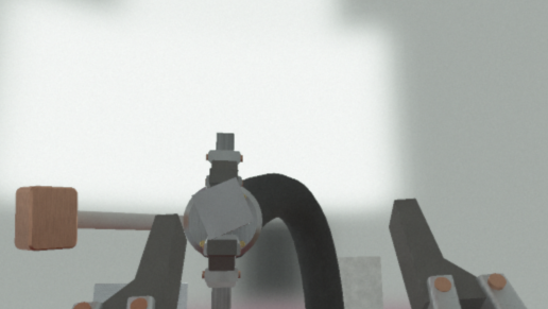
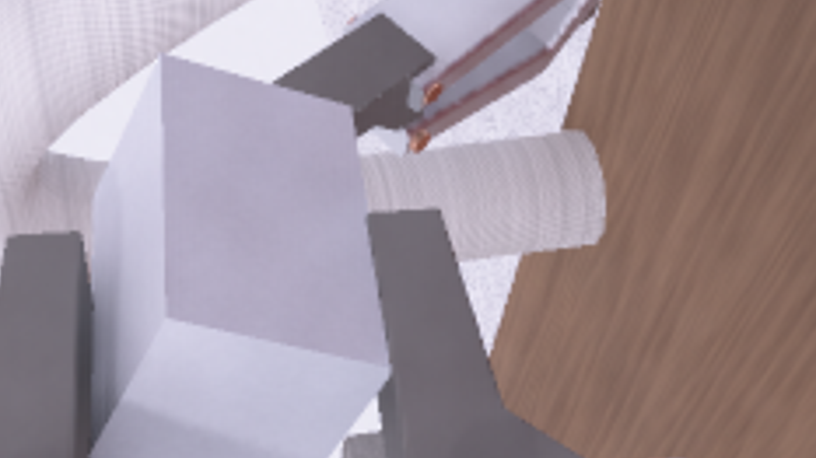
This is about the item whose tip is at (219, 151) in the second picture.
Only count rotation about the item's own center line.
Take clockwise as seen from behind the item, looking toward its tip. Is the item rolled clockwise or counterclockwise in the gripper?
Clockwise
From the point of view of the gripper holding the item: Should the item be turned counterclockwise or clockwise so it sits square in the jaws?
Counterclockwise
